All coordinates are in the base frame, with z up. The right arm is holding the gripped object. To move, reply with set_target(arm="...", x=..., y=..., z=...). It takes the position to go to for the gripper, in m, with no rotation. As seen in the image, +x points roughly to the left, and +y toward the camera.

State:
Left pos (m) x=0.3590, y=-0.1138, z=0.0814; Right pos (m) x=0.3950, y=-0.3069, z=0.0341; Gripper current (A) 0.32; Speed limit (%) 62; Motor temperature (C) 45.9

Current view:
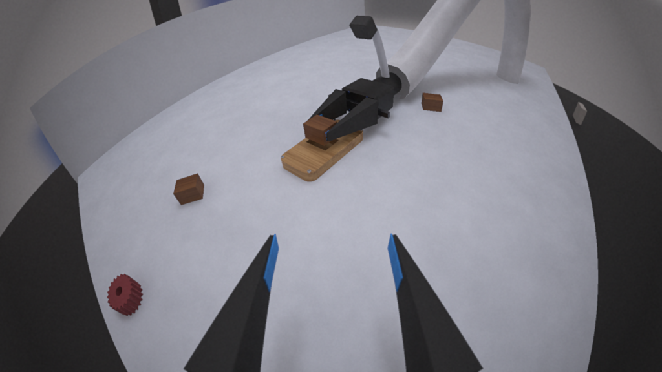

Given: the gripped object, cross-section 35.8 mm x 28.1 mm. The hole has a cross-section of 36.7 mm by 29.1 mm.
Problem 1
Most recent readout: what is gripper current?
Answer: 0.32 A

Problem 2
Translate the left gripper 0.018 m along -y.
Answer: set_target(arm="left", x=0.3590, y=-0.1318, z=0.0814)
